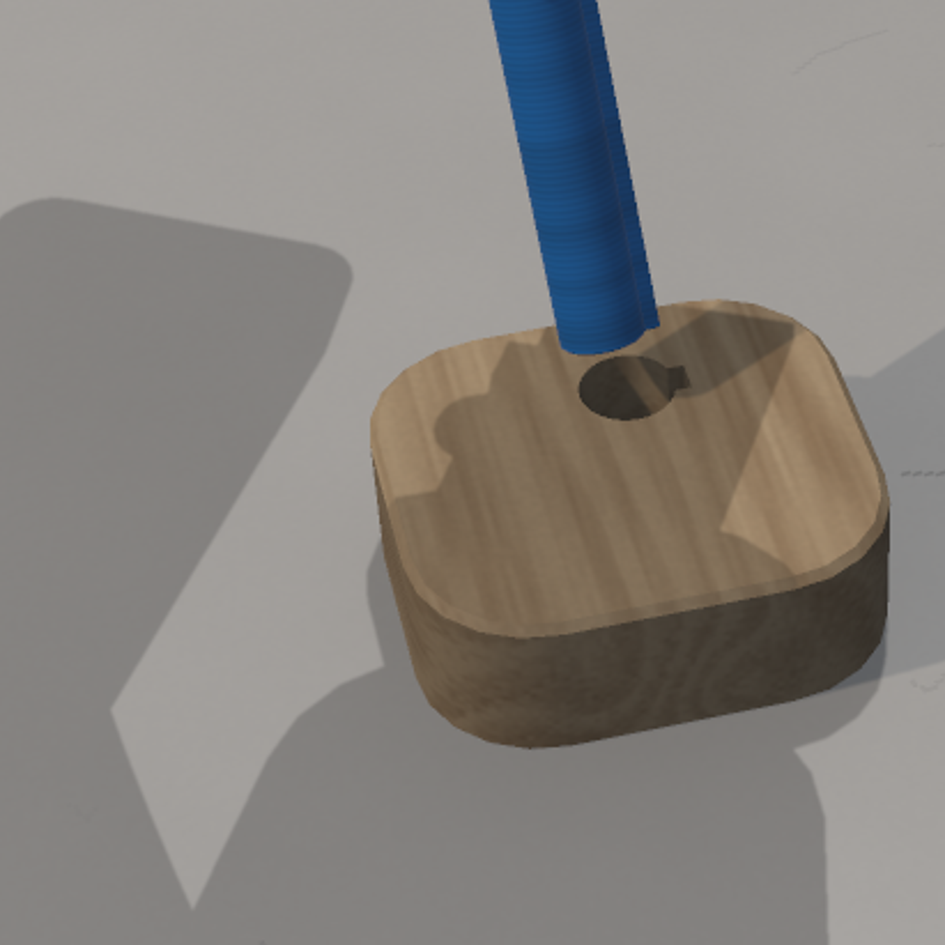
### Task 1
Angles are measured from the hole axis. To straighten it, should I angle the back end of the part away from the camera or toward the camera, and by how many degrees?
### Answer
Toward the camera, 20 degrees

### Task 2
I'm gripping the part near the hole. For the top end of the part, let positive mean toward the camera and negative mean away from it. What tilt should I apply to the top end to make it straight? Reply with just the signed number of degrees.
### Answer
20

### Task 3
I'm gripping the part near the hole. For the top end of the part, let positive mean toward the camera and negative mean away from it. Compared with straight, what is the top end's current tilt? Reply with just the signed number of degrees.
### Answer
-20

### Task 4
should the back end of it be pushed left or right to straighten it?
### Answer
right

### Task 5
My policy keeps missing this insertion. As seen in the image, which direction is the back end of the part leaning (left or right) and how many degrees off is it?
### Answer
Left, 8 degrees

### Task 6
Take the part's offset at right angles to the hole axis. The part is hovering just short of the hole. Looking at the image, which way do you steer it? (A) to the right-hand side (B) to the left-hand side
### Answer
A
